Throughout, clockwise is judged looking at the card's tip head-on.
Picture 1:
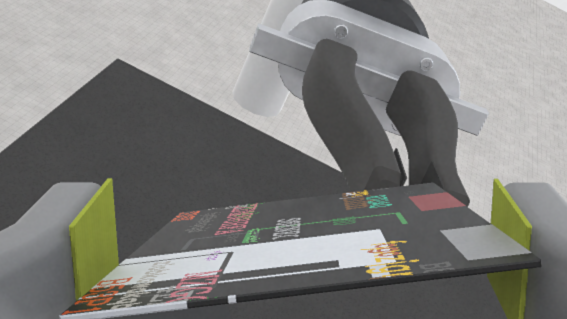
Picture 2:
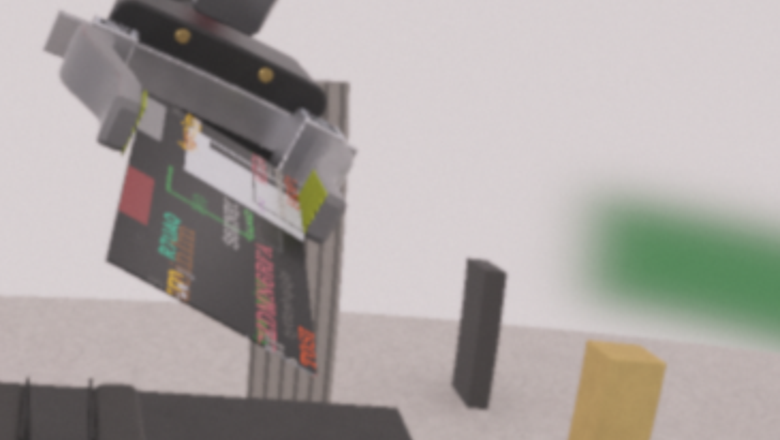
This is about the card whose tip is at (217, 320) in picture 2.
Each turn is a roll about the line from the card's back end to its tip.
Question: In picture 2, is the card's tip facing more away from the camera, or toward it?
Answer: Toward

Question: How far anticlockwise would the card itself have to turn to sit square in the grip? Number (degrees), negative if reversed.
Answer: 7

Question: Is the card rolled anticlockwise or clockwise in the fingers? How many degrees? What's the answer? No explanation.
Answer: 7 degrees clockwise
